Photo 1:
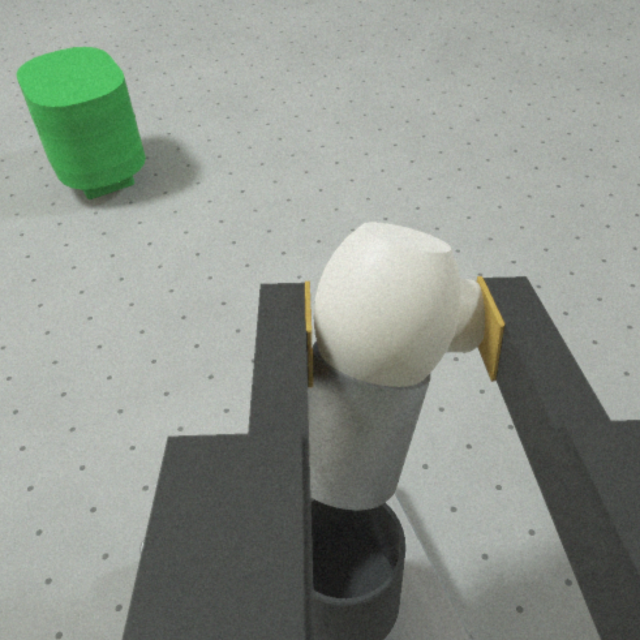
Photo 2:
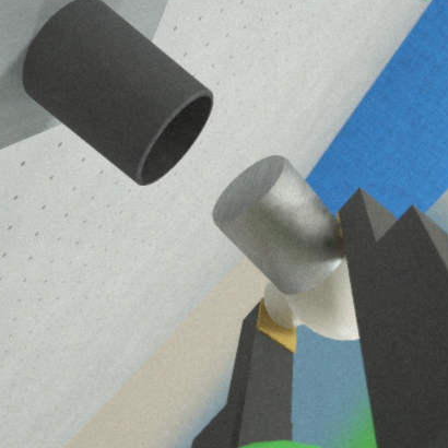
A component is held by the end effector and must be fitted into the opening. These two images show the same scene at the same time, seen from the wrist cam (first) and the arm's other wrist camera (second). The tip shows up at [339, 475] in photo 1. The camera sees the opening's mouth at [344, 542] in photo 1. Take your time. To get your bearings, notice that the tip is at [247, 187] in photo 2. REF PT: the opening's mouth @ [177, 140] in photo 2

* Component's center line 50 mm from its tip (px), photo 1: [403, 246]
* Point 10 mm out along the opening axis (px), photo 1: [343, 520]
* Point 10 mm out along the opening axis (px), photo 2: [211, 168]
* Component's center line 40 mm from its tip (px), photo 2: [339, 290]
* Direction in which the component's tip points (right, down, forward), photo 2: [-0.58, -0.61, -0.53]
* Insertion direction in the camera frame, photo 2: [-0.78, -0.63, -0.05]
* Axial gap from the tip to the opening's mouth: 18.5 mm
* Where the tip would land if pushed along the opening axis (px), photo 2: [187, 138]
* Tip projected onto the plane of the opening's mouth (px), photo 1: [341, 517]
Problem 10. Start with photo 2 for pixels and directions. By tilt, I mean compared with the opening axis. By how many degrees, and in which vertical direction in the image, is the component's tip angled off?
8° up
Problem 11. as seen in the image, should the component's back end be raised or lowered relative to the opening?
it should be raised.
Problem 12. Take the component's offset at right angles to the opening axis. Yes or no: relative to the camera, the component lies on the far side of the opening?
Yes
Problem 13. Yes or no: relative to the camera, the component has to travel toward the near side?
Yes
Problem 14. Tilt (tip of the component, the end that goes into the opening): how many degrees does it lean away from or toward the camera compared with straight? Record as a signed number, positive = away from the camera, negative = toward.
-29°
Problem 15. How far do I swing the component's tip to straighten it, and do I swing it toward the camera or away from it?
29°, away from the camera
